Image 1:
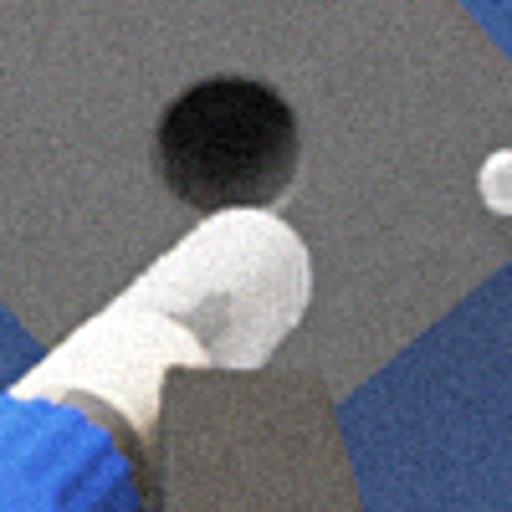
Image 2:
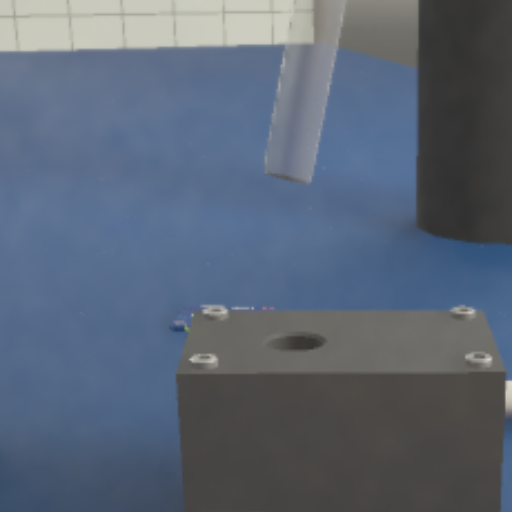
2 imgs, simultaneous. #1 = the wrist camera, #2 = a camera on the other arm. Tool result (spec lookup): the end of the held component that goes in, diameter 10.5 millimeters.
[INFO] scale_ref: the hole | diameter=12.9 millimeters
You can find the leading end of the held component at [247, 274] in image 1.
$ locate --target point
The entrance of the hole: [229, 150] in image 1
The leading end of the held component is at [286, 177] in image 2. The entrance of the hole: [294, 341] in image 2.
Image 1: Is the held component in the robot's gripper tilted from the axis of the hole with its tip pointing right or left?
right
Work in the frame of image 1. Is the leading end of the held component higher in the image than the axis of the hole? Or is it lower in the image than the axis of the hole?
lower
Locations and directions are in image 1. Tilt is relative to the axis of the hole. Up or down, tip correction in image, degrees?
Up 5°
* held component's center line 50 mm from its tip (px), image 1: [113, 415]
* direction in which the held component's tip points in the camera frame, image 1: [0.19, -0.19, 0.96]
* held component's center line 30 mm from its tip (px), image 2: [313, 33]
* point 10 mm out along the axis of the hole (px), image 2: [293, 298]
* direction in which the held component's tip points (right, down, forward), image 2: [-0.22, 0.92, 0.32]
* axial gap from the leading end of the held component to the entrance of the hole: 0.0364 m
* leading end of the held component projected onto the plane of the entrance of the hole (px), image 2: [291, 340]
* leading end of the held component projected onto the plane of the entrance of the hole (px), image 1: [228, 163]
